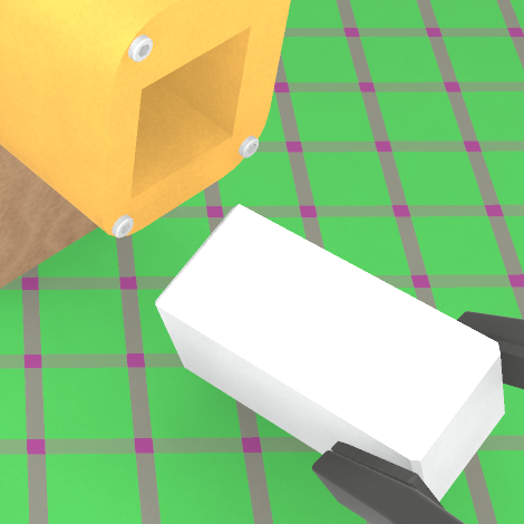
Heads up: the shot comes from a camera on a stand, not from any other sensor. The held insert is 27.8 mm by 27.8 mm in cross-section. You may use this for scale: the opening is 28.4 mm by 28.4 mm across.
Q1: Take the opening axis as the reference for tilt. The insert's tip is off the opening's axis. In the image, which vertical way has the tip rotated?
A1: Down
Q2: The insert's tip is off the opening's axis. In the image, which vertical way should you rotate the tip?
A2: Up
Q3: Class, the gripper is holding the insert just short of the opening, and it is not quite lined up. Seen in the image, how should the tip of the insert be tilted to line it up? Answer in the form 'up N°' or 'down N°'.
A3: up 8°
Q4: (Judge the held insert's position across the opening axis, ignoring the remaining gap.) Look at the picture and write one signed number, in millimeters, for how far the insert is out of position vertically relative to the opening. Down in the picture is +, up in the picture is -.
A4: +25 mm
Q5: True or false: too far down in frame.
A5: True
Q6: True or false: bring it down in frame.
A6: False
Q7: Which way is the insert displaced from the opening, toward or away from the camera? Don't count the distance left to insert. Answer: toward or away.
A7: away
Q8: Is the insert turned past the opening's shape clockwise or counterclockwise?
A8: counterclockwise
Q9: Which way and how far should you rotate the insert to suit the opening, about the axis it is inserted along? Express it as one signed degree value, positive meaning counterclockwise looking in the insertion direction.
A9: -20°
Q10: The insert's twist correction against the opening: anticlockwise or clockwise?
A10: The twist correction is clockwise.
